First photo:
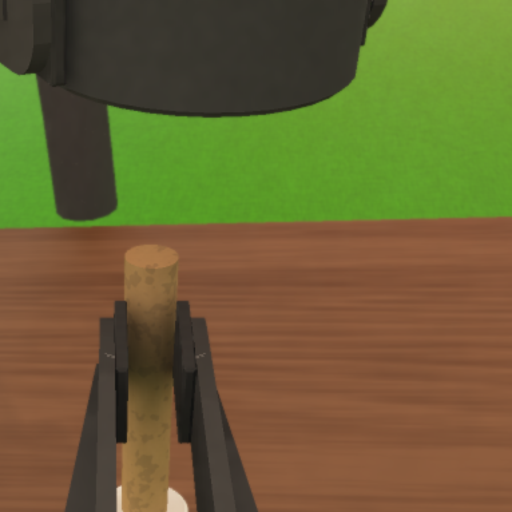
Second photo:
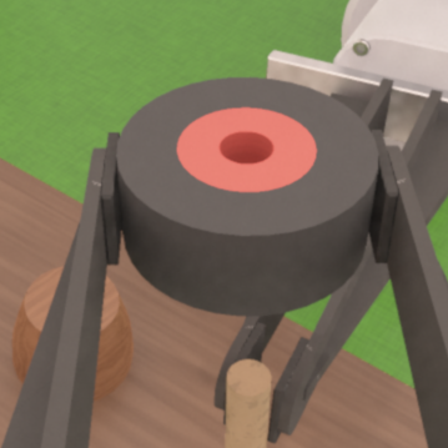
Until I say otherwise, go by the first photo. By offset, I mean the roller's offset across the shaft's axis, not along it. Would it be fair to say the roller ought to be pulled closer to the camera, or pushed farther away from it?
pushed

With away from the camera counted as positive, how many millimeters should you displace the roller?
5.6 mm

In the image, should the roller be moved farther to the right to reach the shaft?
No

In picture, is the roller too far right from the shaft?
Yes

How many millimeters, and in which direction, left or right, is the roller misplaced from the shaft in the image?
4.6 mm, right

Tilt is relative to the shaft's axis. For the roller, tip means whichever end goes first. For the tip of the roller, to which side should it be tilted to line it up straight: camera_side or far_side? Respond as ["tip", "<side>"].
["tip", "camera_side"]

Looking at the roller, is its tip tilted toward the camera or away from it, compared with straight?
away
